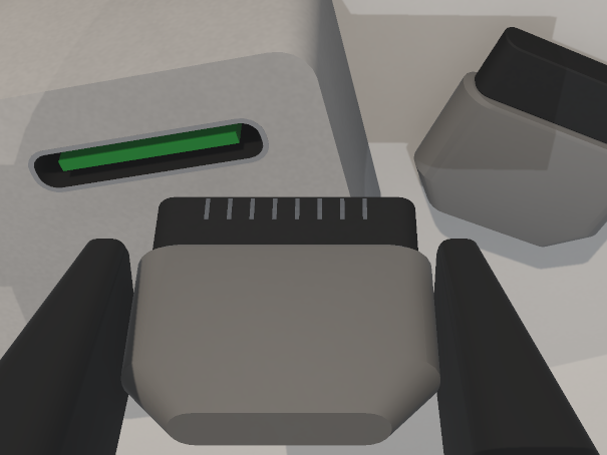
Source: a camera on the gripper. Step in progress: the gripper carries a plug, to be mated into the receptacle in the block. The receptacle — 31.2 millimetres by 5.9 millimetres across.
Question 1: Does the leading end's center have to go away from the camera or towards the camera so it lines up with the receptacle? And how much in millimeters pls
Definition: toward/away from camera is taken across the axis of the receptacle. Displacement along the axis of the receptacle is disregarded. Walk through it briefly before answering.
Leading end at (287, 212), receptacle at (147, 156)
Gap along the axis ≈ 14.2 mm
Pushed straight in, it lands at (292, 137)
Its miss has a component of 41.5 px towards the camera
Scale that way ≈ 5.91 px/mm
Offset = 41.5 / 5.91 = 7.0 mm
So: 7.0 mm away
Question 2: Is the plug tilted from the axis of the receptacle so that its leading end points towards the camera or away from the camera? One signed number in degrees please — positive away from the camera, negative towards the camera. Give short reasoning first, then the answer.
Leading end at (287, 212)
30 mm back along its center line: (279, 415)
If it were straight, that would be at (272, 411)
The difference has a component of 3.2 px away from the camera
At about 5.91 px/mm, that's 3.2 / 5.91 = 0.5 mm
Its back end leans asin(0.5 / 30) = 1° that way, so its leading end points towards the camera
So: -1
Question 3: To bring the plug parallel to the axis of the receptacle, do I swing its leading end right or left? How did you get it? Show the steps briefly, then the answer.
Leading end at (287, 212)
30 mm back along its center line: (279, 415)
If it were straight, that would be at (272, 411)
The difference has a component of 8.5 px right
At about 9.69 px/mm, that's 8.5 / 9.69 = 0.9 mm
Its back end leans asin(0.9 / 30) = 2° that way, so its leading end points left
So: Right
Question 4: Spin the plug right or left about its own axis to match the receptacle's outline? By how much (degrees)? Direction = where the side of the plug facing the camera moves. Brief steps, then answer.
Across its leading end, its midline runs from (159, 212) to (414, 212)
Matched to the receptacle, that would run from (165, 232) to (413, 191)
So it's rolled about 13° right
So: 13° left
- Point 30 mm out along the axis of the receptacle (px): (111, 327)
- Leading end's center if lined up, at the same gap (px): (131, 230)
